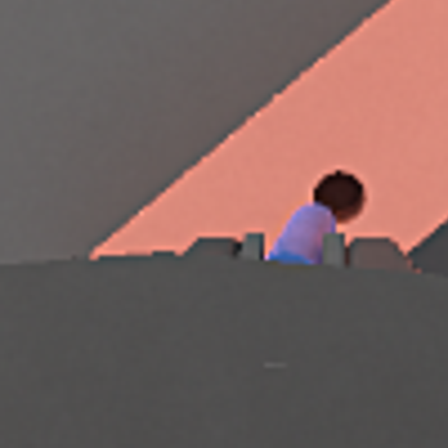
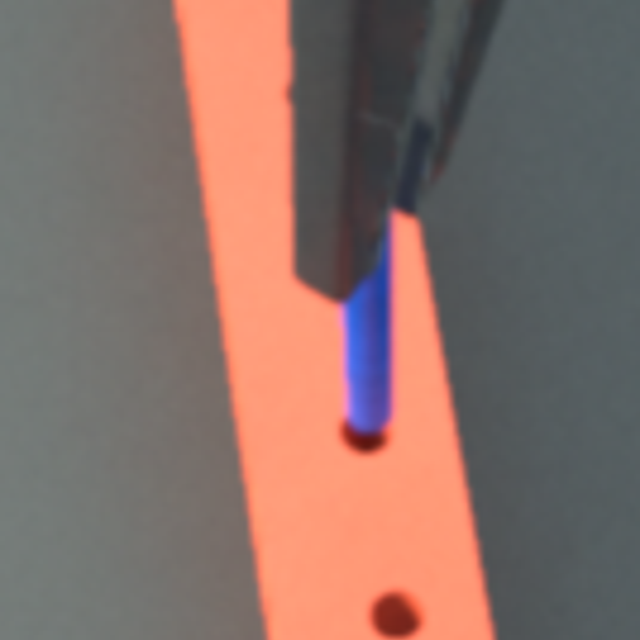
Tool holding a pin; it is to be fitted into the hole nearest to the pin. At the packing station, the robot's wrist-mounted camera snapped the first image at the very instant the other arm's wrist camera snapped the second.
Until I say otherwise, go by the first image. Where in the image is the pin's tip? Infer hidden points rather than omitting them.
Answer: (312, 226)
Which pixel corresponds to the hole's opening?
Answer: (339, 197)
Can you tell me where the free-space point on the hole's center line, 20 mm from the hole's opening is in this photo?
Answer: (339, 214)
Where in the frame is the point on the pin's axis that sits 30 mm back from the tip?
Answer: (297, 258)
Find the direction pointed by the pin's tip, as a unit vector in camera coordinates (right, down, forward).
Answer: [0.03, -0.06, 1.00]
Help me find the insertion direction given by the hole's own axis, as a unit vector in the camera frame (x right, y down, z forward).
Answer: [0.00, -0.06, 1.00]
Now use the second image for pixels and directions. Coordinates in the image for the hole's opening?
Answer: (366, 431)
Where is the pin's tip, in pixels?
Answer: (370, 411)
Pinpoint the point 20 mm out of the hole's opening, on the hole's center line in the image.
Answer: (366, 323)
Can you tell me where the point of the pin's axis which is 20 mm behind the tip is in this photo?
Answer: (367, 300)
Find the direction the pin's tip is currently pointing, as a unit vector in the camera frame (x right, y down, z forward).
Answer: [0.01, 0.33, 0.94]
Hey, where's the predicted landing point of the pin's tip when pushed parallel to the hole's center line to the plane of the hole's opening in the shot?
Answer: (370, 460)
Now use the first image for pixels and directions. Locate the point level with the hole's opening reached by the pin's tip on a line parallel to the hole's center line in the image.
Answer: (313, 218)
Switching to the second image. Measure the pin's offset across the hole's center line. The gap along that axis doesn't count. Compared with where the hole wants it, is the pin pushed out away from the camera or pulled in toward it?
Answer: Pulled in
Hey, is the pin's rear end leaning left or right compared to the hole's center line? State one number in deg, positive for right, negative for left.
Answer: -1
